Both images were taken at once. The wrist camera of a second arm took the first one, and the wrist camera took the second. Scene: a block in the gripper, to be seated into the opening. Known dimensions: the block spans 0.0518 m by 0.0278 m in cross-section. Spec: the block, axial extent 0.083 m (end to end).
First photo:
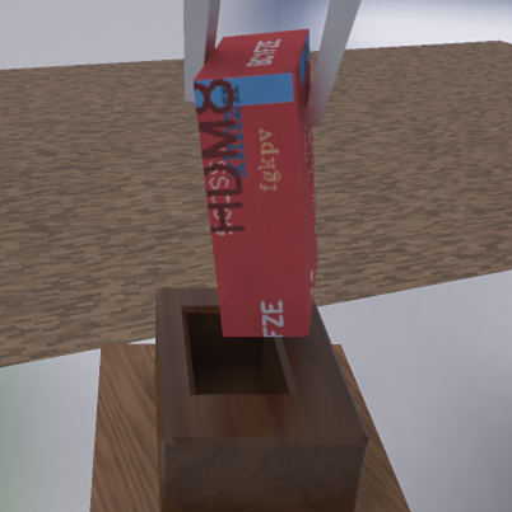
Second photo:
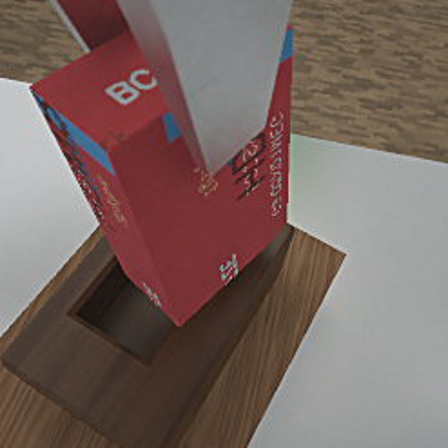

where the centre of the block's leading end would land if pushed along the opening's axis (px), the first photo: [270, 328]
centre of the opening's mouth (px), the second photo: [157, 272]
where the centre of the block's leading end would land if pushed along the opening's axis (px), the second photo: [208, 265]

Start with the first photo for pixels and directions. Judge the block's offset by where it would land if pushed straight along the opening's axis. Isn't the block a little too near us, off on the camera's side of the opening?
No

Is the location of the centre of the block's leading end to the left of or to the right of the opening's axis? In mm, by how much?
right, 11.8 mm

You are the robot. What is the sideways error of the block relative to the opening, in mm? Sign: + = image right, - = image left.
+11.8 mm
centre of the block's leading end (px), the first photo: [273, 298]
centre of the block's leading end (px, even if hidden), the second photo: [208, 250]
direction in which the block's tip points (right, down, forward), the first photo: [0.13, 0.82, 0.56]
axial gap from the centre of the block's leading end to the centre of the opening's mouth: 12.3 mm
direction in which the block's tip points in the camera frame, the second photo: [0.03, 0.59, 0.81]
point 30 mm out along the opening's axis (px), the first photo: [241, 268]
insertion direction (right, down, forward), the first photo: [-0.03, 0.83, 0.56]

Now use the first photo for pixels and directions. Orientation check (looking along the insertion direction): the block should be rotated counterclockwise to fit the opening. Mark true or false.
True

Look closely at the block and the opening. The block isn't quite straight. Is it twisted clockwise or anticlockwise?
clockwise

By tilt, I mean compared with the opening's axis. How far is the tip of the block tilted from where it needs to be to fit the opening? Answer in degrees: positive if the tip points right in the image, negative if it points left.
+9.3°

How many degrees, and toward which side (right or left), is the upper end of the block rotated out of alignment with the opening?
9.3° to the left
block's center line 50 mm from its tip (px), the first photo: [263, 160]

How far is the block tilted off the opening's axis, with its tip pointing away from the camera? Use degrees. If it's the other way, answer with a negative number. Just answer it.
1.5
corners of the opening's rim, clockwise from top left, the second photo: [165, 199], [231, 236], [147, 359], [73, 312]
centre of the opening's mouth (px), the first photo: [234, 346]
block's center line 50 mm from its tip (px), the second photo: [188, 155]

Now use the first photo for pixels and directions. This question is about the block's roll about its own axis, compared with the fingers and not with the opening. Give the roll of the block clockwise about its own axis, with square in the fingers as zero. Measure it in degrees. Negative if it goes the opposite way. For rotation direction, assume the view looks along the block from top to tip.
-0.4
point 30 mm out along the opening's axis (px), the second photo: [151, 233]

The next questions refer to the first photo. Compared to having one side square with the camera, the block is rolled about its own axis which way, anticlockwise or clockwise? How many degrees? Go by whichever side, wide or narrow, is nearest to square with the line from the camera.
clockwise, 7.9°

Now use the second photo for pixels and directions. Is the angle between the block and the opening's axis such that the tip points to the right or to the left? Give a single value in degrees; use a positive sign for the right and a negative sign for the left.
7.5

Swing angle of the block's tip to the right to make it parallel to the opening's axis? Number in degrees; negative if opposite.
-7.5

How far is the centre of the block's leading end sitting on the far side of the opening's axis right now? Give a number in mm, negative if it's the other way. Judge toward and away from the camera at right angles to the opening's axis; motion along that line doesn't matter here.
1.4

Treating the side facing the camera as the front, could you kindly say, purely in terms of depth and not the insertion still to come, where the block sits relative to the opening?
Behind it

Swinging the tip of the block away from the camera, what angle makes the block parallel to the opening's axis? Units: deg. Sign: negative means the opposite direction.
5.7

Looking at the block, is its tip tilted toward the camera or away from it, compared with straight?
toward
